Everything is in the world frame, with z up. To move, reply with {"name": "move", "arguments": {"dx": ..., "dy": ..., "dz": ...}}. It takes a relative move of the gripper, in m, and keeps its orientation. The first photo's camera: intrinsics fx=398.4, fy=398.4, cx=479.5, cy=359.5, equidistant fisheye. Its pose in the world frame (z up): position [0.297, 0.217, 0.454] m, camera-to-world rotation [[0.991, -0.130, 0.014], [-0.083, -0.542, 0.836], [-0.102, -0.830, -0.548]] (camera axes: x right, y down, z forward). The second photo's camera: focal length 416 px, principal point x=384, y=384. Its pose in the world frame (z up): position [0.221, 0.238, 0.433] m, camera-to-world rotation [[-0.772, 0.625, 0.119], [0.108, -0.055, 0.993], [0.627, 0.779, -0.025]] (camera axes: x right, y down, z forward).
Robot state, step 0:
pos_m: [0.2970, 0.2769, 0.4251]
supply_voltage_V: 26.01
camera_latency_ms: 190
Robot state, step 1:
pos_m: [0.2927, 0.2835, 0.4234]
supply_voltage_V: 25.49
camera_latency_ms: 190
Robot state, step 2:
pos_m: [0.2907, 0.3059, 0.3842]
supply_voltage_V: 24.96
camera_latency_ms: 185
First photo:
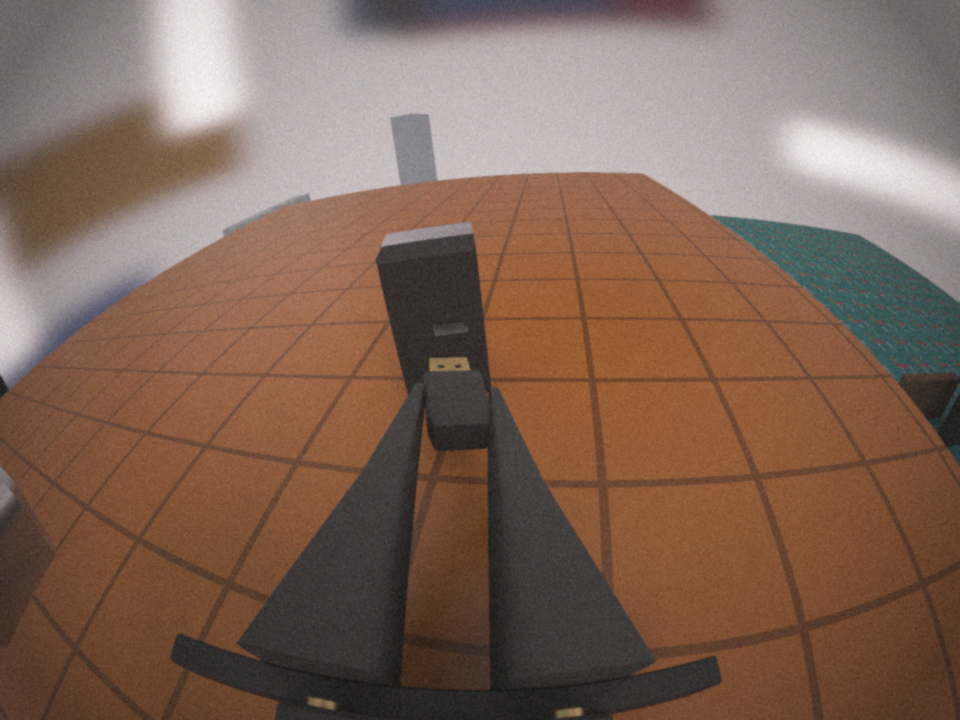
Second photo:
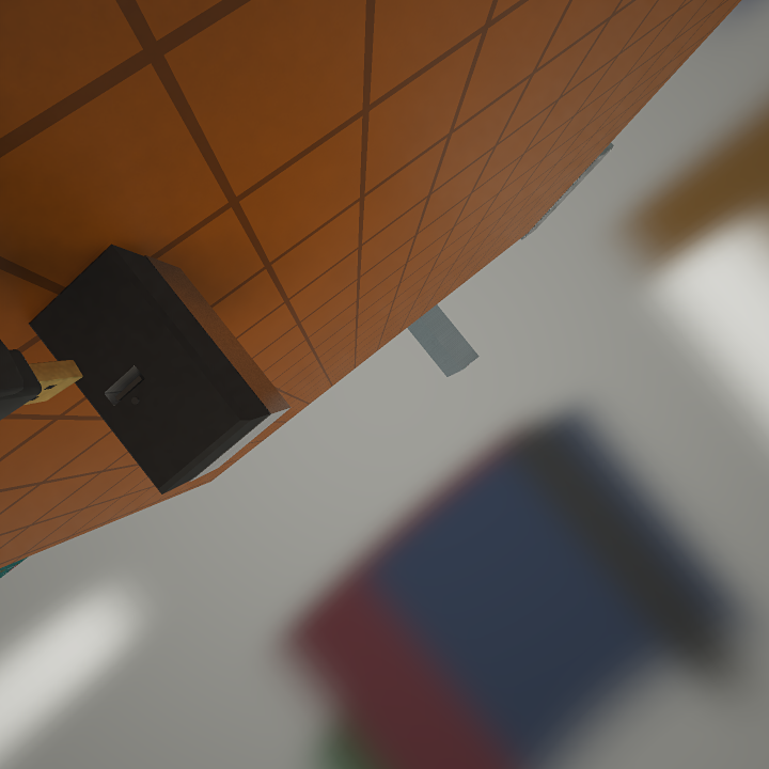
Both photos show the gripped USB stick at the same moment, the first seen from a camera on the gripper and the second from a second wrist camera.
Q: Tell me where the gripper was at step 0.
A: [0.2970, 0.2769, 0.4251]
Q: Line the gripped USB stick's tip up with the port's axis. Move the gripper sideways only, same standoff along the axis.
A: {"name": "move", "arguments": {"dx": 0.0016, "dy": 0.0000, "dz": 0.0019}}
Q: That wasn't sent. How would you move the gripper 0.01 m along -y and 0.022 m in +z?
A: {"name": "move", "arguments": {"dx": 0.0000, "dy": -0.0100, "dz": 0.0220}}
